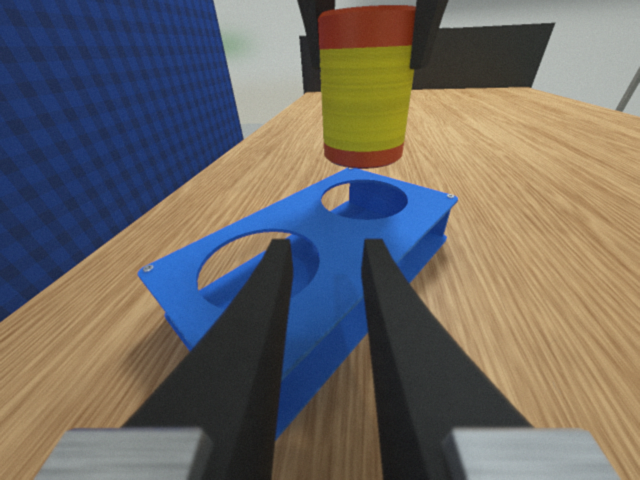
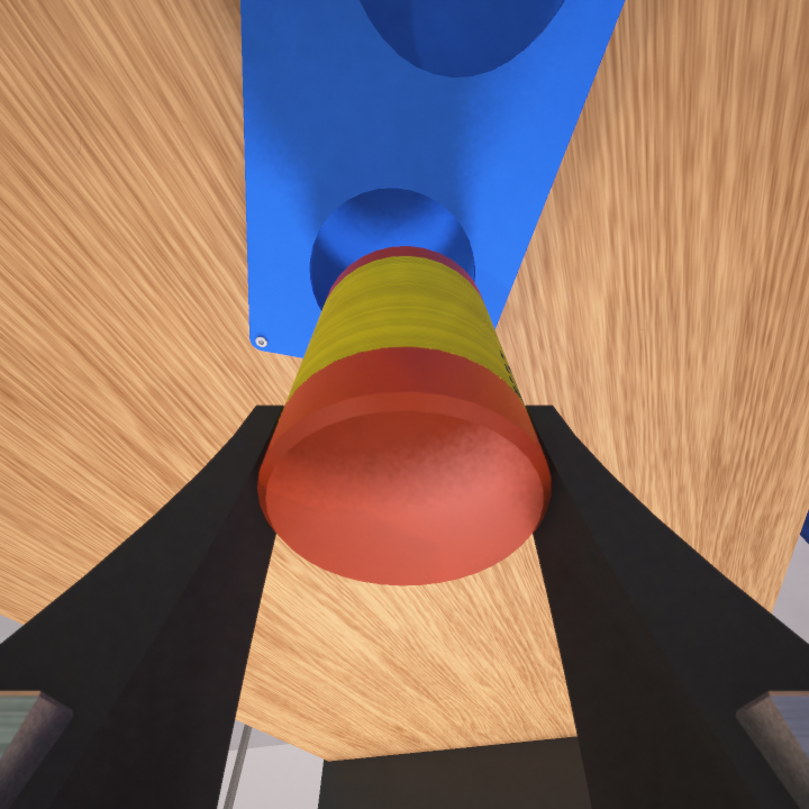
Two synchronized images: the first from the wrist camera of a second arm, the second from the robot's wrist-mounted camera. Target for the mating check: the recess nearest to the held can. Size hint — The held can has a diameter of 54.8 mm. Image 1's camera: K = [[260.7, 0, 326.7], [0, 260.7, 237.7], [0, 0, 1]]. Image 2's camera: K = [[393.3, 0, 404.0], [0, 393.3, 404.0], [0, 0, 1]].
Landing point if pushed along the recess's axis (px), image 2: (404, 293)
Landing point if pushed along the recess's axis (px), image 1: (360, 192)
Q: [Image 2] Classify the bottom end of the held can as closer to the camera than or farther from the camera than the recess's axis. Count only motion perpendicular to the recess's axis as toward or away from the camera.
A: Farther
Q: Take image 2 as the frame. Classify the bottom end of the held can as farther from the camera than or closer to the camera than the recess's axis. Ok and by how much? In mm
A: Farther, 5.1 mm
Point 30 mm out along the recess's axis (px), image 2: (390, 313)
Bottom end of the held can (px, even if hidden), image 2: (404, 327)
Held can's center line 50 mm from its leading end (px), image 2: (404, 421)
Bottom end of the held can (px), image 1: (362, 155)
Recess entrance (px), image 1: (363, 196)
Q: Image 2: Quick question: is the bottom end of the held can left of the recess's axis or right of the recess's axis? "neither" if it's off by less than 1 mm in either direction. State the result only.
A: Right
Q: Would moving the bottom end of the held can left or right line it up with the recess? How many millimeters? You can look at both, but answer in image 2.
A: Left, 4.9 mm
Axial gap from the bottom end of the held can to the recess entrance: 29.3 mm
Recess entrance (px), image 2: (392, 280)
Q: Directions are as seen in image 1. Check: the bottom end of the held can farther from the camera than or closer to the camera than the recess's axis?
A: Farther
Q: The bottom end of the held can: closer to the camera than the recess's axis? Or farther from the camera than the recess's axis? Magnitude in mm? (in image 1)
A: Farther, 6.7 mm
